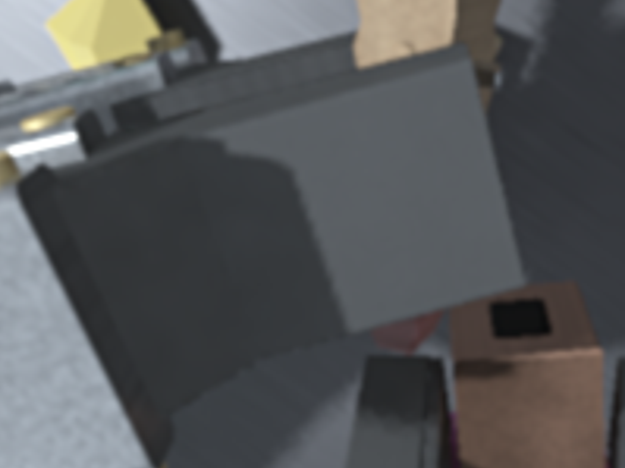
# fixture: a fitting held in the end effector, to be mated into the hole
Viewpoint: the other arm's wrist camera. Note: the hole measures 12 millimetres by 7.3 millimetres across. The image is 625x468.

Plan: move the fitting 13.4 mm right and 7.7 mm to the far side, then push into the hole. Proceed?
Not yet. Swing the fitting's tail end 10.4° left, pivoting on its tip. Turn it 20.2° counterclockwise, as seen from its tail end. Then make that move, and slide it straight in.
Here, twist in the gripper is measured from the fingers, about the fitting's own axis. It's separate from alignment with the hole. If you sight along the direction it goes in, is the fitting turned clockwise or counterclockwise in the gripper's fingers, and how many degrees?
Clockwise, 20.1 degrees
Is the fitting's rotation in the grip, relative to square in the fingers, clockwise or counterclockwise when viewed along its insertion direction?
Clockwise
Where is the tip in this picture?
[406, 337]
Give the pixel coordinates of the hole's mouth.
[519, 317]
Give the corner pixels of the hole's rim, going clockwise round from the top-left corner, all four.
[487, 301], [544, 296], [554, 335], [492, 340]
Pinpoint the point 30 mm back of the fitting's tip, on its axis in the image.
[428, 59]
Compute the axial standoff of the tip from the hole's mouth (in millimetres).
2.0 mm
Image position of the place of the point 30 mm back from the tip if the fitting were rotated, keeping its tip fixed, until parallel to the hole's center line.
[372, 57]
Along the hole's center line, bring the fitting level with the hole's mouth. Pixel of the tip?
[408, 354]
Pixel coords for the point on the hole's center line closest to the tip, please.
[518, 302]
